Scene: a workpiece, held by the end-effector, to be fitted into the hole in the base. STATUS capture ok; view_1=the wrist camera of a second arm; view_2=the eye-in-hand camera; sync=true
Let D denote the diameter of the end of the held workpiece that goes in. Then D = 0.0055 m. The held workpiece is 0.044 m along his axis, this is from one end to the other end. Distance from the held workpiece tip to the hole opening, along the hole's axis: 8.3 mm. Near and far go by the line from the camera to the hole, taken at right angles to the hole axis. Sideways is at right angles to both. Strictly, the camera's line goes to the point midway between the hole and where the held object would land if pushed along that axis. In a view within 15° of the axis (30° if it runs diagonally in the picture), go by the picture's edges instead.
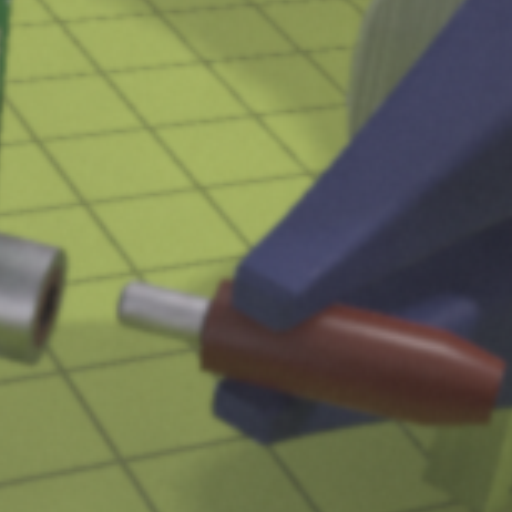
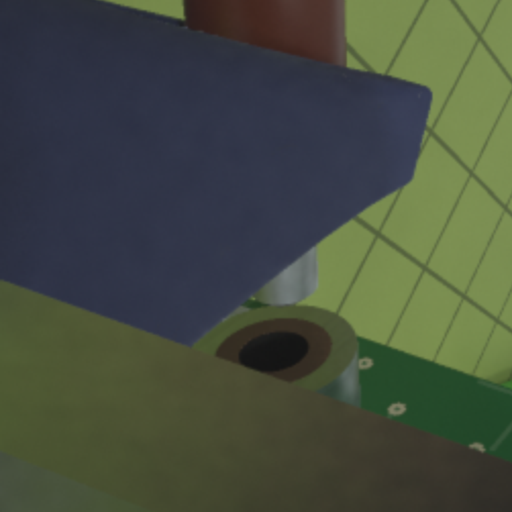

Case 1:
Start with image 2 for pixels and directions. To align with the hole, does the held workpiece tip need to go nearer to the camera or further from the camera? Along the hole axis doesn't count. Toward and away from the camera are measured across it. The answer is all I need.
Further
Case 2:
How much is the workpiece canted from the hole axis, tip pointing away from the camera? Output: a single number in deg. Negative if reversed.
1
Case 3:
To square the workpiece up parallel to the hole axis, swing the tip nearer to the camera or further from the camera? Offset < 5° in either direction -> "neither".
neither
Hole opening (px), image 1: (47, 307)
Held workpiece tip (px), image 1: (120, 301)
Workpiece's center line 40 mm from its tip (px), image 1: (462, 385)
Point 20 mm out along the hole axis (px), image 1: (212, 350)
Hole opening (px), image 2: (274, 351)
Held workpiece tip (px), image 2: (284, 293)
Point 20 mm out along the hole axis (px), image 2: (258, 164)
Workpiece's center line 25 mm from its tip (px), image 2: (268, 33)
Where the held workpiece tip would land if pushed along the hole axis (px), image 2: (290, 367)
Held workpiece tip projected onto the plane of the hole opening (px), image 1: (52, 283)
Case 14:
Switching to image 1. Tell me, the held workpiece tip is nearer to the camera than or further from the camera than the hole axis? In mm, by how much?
Nearer, 0.7 mm
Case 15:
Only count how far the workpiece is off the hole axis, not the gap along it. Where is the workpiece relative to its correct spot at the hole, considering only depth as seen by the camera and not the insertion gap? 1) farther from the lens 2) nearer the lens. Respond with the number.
2
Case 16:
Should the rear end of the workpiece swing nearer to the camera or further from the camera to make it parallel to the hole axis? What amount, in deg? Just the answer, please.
0°
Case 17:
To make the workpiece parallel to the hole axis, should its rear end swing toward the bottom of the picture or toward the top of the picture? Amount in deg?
Down, 1°
